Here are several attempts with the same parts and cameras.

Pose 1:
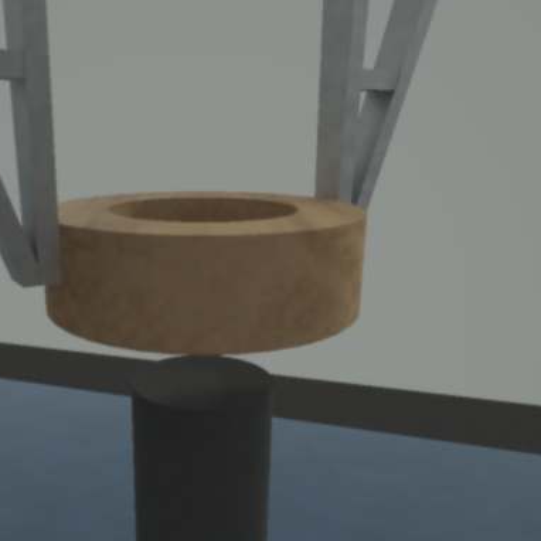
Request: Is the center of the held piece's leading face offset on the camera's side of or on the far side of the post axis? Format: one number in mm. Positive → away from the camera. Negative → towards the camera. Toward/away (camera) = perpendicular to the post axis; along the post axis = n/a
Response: 0.0
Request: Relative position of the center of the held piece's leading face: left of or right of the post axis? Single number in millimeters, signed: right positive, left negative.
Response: 0.0
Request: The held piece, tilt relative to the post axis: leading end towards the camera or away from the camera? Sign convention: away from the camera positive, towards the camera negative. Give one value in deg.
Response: 0.0
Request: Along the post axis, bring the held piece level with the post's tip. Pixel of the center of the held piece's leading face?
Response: (202, 379)
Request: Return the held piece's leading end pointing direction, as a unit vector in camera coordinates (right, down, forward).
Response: [0.00, 0.95, 0.30]

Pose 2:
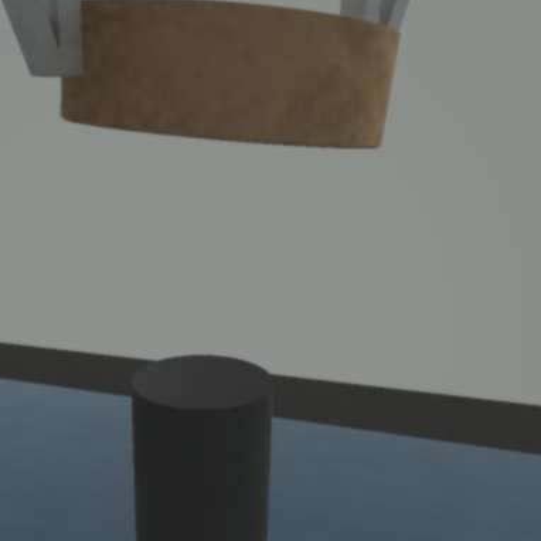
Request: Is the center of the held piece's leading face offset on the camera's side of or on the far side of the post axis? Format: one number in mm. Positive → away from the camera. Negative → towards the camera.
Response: 4.3
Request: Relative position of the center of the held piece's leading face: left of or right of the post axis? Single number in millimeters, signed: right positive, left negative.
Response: 2.0
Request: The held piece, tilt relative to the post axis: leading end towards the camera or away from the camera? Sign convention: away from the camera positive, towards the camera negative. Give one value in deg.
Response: 1.7
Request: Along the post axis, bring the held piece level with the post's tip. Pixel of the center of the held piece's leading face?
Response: (217, 367)
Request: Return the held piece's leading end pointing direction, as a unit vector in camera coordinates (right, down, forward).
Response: [-0.08, 0.94, 0.33]

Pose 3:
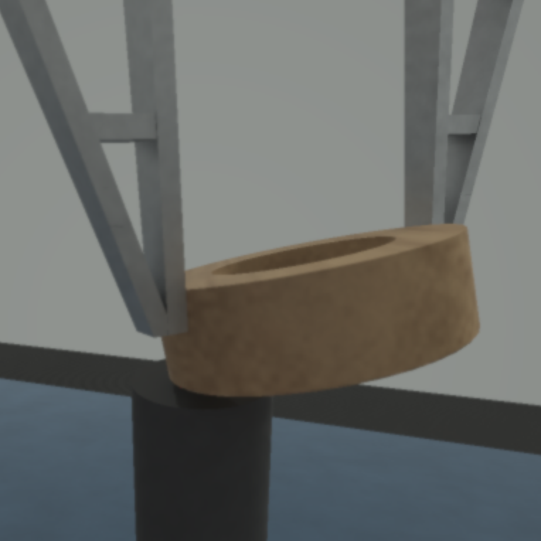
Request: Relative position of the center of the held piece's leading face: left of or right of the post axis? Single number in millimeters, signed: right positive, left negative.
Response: 14.0
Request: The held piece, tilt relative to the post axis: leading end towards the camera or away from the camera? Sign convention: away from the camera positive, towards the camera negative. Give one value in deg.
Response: -6.6
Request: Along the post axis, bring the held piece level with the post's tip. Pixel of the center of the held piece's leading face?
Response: (314, 380)
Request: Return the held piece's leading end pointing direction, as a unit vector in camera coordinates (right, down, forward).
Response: [0.20, 0.97, 0.17]

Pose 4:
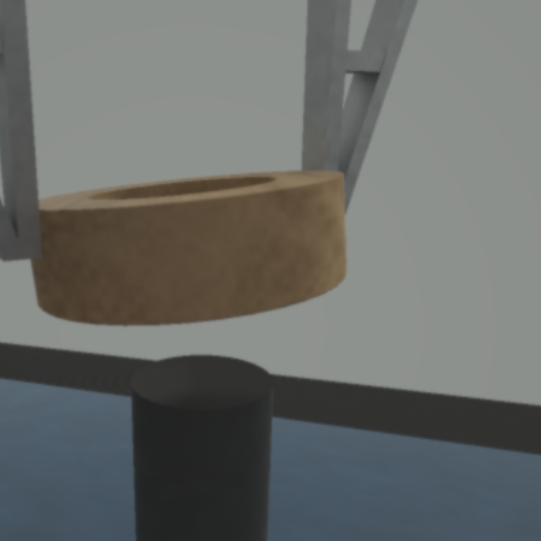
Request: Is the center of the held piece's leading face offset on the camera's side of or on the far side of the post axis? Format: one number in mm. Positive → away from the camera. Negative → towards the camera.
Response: 1.4
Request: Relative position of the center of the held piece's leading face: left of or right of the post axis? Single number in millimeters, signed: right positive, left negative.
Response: -1.3
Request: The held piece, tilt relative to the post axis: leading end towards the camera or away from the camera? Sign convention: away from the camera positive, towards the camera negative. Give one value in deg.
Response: -1.6
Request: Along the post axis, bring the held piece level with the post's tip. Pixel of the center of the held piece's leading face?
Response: (191, 374)
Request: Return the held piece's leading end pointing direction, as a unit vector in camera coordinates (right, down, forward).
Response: [0.10, 0.96, 0.28]

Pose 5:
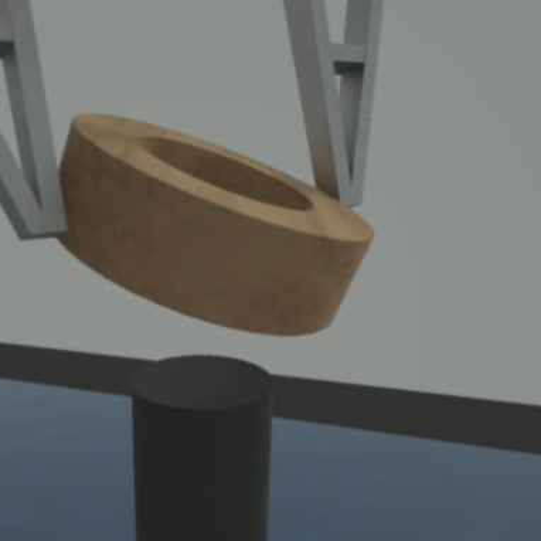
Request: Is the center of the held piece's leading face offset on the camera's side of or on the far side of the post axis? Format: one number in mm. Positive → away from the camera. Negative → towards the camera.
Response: 3.5
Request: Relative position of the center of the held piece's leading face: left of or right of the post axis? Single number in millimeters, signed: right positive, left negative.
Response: -1.1
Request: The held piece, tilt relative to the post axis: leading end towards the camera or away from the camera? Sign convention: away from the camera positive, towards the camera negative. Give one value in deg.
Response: 6.5
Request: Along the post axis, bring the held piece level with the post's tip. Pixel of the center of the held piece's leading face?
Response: (193, 369)
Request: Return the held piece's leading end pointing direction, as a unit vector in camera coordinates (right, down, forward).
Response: [-0.34, 0.86, 0.39]

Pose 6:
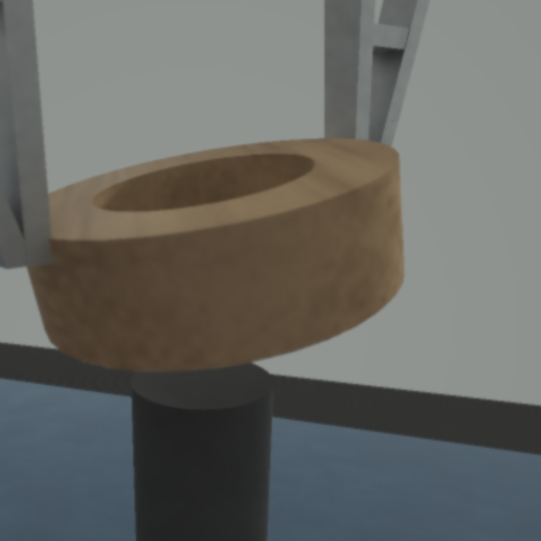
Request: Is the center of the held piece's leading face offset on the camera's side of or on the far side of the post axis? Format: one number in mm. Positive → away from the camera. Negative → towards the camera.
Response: -9.3
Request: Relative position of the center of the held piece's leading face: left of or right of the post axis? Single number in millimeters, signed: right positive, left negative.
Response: 1.9
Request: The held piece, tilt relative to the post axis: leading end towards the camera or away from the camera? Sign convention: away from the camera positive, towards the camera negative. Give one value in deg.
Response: 6.1
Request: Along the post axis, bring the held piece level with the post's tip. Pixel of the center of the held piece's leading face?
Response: (218, 411)
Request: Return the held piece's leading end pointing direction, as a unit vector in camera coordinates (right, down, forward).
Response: [0.17, 0.90, 0.39]

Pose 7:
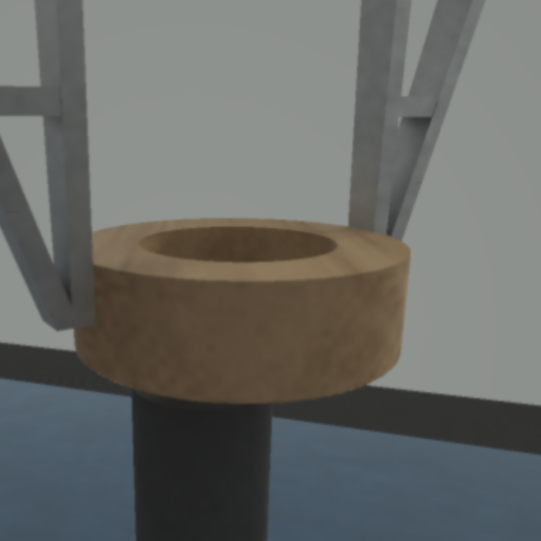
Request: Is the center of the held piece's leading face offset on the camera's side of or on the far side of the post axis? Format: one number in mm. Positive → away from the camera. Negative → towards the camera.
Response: -3.6
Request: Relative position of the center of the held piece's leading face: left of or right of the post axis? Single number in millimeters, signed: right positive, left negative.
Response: 3.9
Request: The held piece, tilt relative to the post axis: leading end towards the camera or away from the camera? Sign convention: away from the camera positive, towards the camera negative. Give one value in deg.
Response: 0.0
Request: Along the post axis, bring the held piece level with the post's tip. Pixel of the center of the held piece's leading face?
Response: (234, 391)
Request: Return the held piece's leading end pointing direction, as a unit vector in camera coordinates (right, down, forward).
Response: [0.00, 0.95, 0.30]
